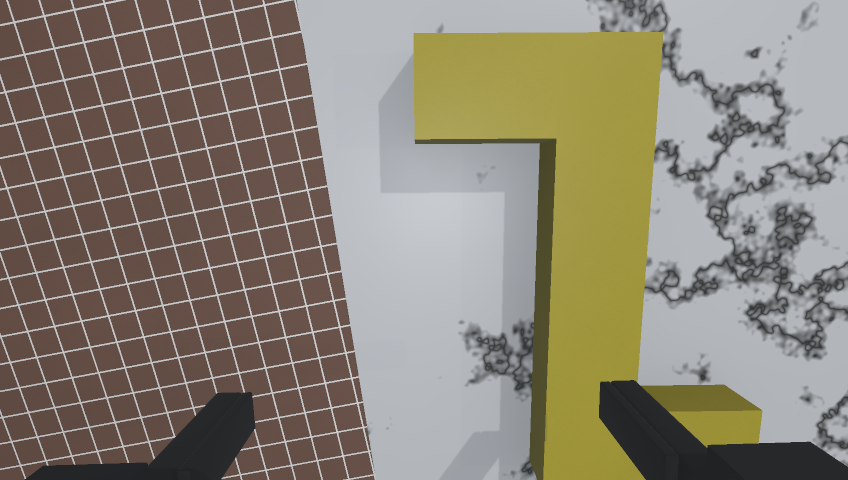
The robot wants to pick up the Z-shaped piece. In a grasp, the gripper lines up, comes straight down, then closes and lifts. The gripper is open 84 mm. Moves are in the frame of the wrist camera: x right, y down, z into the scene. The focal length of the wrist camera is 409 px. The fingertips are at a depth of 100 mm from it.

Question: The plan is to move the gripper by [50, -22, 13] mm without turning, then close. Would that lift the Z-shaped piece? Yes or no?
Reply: No

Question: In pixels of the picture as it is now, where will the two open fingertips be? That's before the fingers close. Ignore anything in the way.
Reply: [456, 308] and [760, 299]
